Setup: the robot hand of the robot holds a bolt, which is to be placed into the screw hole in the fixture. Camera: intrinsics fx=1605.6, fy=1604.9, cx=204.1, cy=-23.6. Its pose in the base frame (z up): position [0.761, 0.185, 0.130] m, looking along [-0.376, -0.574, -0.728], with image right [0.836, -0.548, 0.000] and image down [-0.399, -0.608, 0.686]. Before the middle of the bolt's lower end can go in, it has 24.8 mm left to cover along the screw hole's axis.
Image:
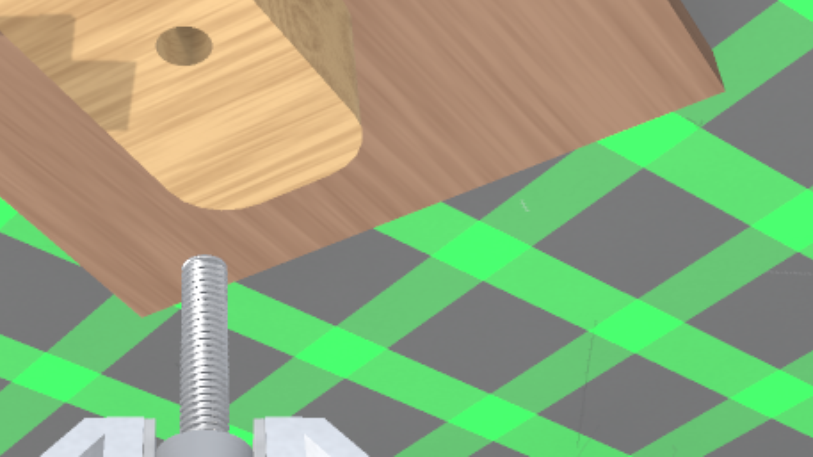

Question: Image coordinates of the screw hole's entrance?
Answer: [184, 46]

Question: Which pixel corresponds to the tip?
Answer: [204, 267]

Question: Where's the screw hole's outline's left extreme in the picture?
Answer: [155, 46]

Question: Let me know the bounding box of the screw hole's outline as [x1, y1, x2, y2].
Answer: [155, 26, 212, 65]

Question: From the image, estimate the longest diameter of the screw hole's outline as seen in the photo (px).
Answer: 57 px

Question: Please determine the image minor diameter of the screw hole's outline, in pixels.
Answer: 40 px

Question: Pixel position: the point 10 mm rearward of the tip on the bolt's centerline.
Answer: [204, 368]

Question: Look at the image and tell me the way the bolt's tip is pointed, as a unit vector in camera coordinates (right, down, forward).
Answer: [0.00, -0.69, 0.73]

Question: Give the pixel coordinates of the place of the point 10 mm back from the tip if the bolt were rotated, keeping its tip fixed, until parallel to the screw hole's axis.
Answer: [204, 368]

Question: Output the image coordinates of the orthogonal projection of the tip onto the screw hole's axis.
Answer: [181, 256]

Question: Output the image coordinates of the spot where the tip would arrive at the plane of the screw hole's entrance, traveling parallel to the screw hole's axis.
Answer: [204, 57]

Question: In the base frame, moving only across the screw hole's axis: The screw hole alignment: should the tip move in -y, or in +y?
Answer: +y

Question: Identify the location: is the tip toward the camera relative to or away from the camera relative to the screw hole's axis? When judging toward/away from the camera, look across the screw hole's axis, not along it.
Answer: Away

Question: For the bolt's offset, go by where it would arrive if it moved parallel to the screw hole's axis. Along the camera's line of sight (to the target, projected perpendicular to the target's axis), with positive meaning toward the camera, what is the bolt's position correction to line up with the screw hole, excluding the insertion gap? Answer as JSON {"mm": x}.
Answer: {"mm": 1.5}

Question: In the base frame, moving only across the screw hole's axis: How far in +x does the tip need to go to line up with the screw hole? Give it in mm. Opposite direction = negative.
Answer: -0.8

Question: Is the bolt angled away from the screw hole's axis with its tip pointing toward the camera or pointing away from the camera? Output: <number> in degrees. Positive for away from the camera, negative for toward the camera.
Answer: 0

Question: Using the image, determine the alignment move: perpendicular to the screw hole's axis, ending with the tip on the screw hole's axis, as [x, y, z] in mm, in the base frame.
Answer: [-0.8, 2.3, 0.0]

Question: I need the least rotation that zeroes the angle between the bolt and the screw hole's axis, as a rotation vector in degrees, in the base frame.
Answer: [0, 0, 0]

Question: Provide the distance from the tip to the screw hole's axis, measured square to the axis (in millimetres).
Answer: 2.5 mm
